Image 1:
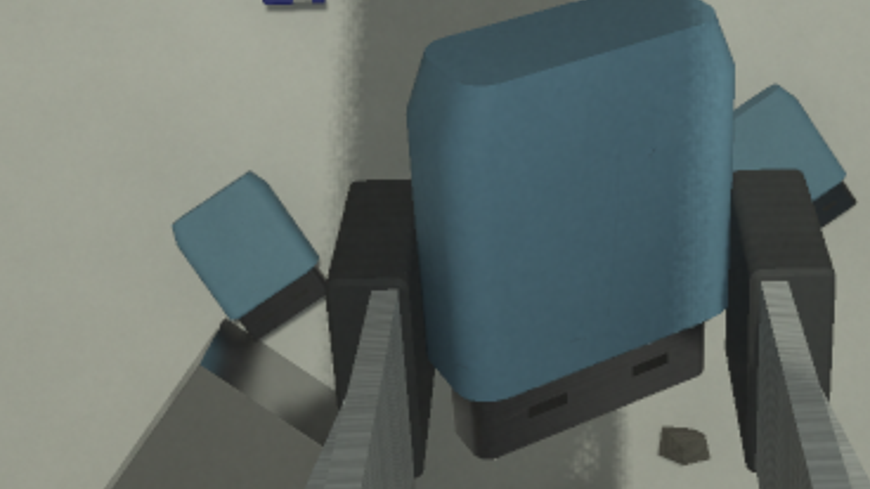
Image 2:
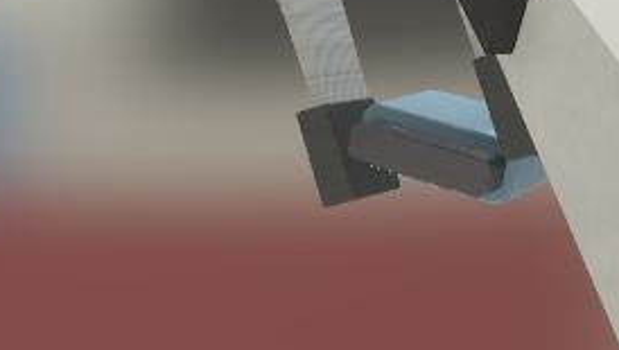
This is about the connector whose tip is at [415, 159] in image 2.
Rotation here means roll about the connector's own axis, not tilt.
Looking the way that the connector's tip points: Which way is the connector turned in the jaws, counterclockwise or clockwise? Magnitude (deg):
Counterclockwise, 30°
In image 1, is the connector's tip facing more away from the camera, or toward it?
Away
